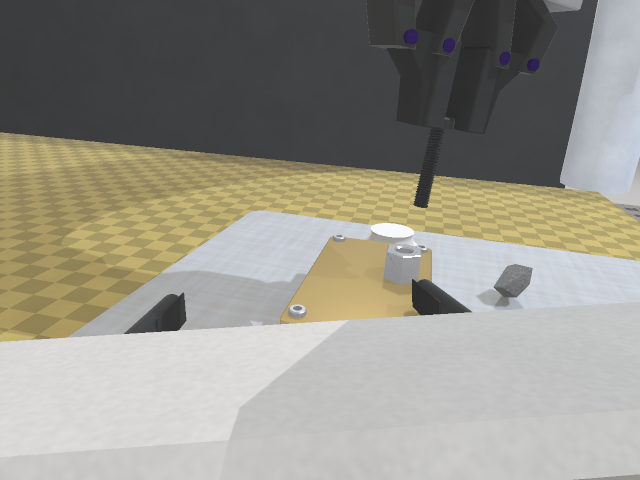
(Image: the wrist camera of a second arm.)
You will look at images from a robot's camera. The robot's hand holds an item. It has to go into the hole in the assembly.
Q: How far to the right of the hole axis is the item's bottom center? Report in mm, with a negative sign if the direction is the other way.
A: +4.1

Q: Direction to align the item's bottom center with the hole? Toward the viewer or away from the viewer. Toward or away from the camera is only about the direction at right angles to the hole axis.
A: Away

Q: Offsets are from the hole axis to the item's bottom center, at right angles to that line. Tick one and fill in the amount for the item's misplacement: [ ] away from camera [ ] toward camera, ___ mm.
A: Toward camera, 4.6 mm

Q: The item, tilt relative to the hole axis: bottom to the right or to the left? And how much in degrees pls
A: Left, 5 degrees

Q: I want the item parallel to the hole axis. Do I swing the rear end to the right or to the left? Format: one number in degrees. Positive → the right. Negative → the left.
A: -5
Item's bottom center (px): (420, 206)
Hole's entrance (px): (404, 249)
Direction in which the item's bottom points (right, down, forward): [-0.15, 0.94, 0.31]
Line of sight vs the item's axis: 78 degrees
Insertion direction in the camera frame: [-0.05, 0.93, 0.35]
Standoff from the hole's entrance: 21.1 mm
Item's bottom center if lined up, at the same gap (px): (410, 202)
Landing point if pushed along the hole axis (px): (413, 255)
